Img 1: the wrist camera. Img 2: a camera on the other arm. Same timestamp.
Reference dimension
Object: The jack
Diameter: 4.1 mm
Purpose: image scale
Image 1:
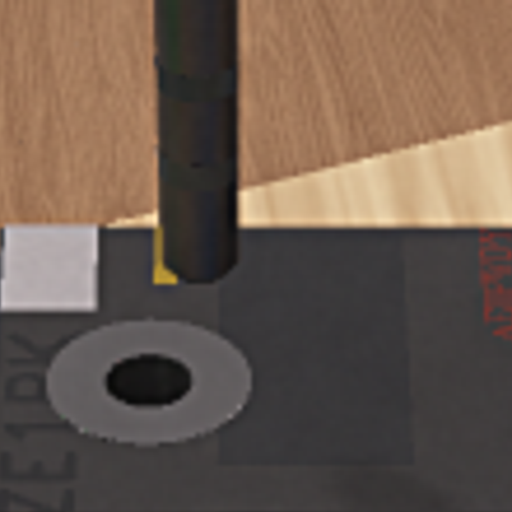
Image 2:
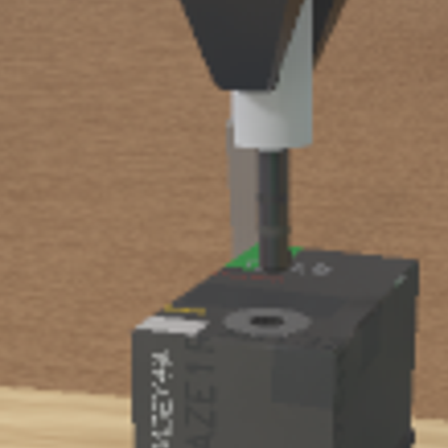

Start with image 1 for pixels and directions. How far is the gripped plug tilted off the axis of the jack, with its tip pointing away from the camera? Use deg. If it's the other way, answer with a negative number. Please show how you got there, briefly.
Tip at [200, 269]
10 mm back along its center line: [197, 19]
If it were straight, that would be at [198, 23]
The difference has a component of 3.8 px farther from the camera
At about 13.17 px/mm, that's 3.8 / 13.17 = 0.3 mm
Its rear end leans asin(0.3 / 10) = 2° that way, so its tip points closer to the camera
=> -2
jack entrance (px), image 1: [148, 381]
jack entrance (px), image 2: [266, 321]
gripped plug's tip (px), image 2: [274, 270]
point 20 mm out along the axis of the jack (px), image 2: [270, 137]
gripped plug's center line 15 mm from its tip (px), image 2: [273, 133]
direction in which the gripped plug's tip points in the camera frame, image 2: [0.01, 0.94, 0.34]
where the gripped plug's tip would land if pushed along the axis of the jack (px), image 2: [273, 315]
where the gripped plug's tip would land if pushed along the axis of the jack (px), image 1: [201, 381]
